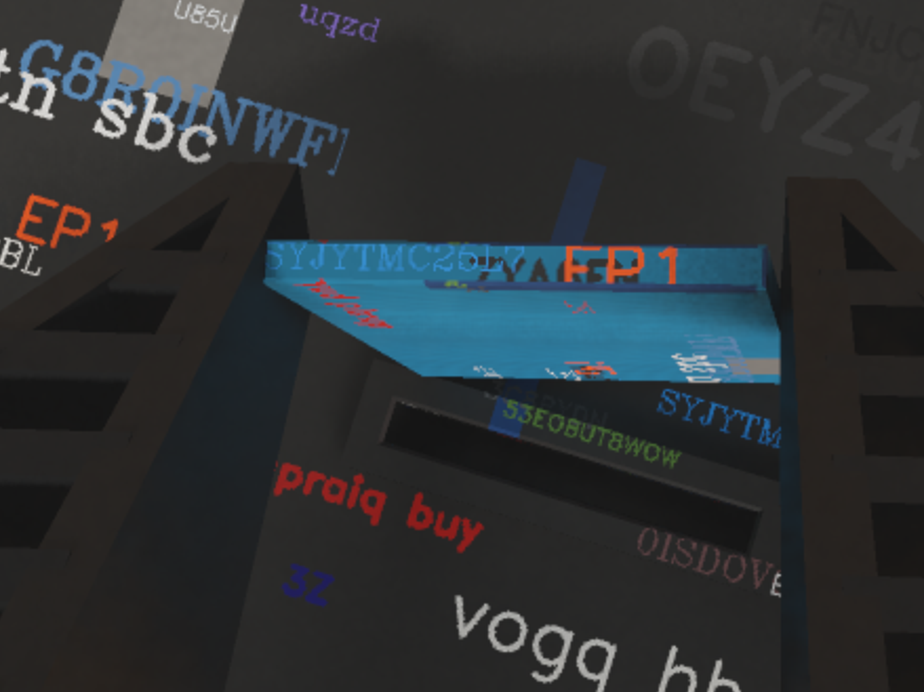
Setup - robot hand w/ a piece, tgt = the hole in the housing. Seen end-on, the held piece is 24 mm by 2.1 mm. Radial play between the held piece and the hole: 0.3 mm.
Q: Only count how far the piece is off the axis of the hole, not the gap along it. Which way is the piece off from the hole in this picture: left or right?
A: right

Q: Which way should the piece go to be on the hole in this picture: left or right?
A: left

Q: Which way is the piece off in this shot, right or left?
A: It's off to the right.

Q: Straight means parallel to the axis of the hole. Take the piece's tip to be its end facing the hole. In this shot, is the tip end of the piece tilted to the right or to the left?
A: It's tilted to the right.

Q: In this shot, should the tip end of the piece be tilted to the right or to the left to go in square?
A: It should be tilted to the left.

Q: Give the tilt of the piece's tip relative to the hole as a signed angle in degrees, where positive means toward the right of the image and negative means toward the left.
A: +5°

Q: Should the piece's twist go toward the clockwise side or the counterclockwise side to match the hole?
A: clockwise

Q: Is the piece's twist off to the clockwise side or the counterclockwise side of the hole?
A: counterclockwise

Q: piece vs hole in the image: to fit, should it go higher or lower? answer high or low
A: low

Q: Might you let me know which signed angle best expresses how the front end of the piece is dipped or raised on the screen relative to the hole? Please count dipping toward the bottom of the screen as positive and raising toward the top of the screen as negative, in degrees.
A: +3°

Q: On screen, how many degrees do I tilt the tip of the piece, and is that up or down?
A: 3°, up
